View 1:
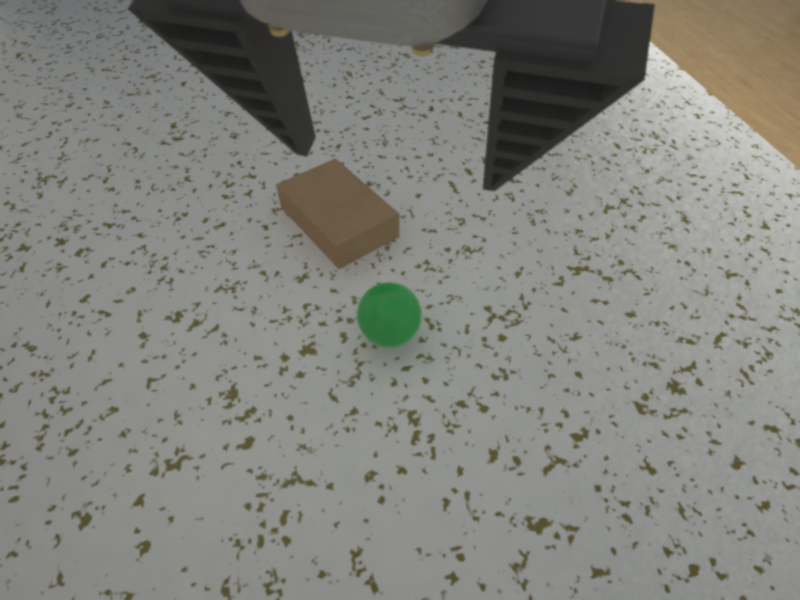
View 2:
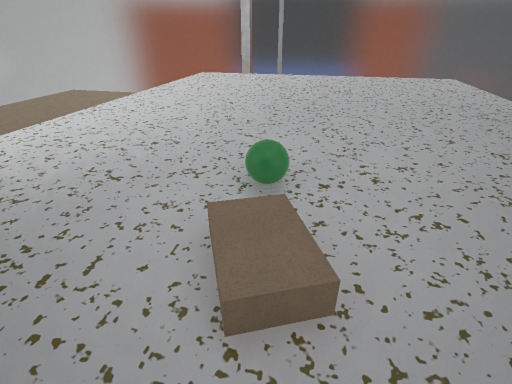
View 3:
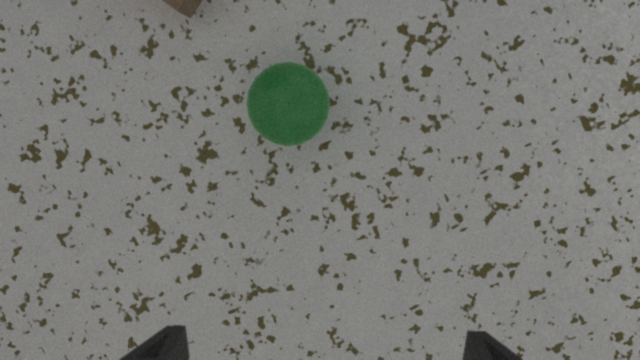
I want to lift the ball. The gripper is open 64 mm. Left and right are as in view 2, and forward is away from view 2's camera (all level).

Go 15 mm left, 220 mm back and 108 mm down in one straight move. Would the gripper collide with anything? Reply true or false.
false
